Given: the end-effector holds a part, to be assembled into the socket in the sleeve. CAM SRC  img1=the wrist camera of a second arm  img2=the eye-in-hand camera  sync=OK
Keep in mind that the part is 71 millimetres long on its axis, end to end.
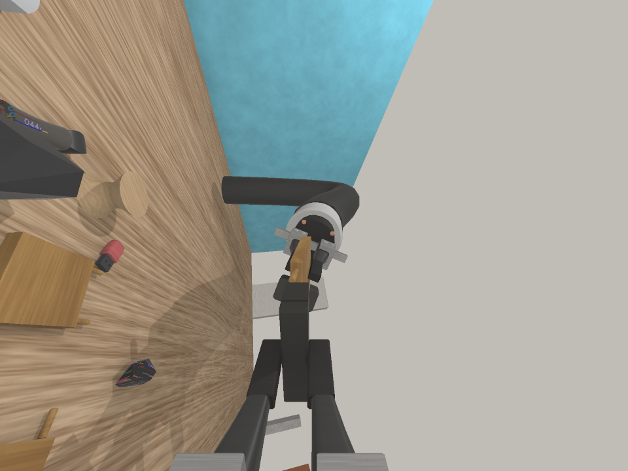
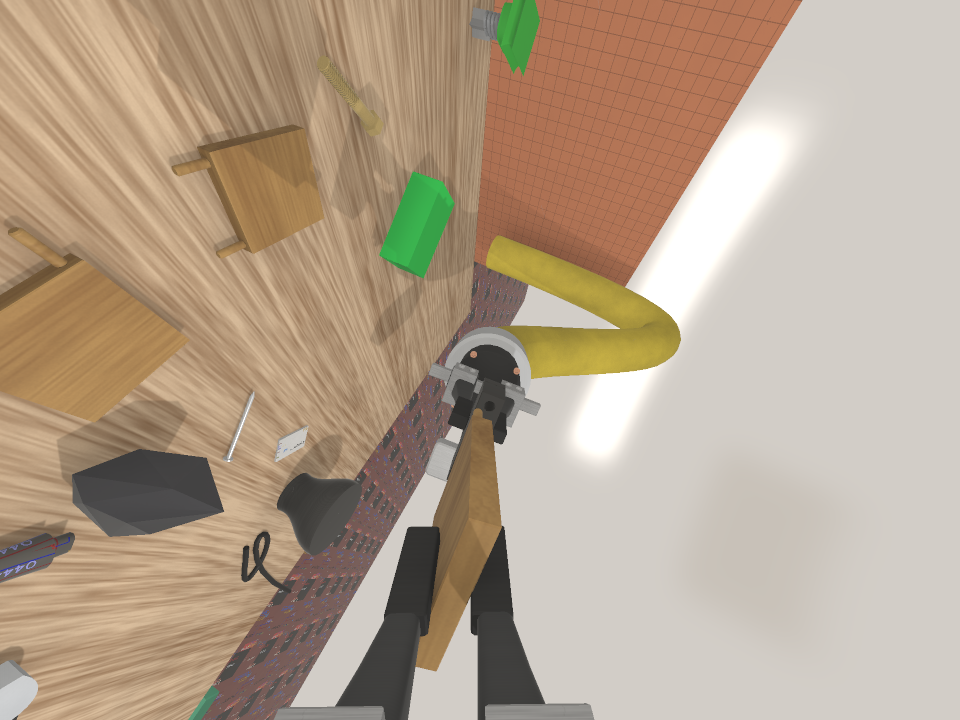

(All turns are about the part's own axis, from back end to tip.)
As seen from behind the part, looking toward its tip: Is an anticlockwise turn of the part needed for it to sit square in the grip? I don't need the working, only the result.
Yes

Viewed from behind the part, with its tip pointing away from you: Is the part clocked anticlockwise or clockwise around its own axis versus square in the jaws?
Clockwise

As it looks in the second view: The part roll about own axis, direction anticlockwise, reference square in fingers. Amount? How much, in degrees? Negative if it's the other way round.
-20
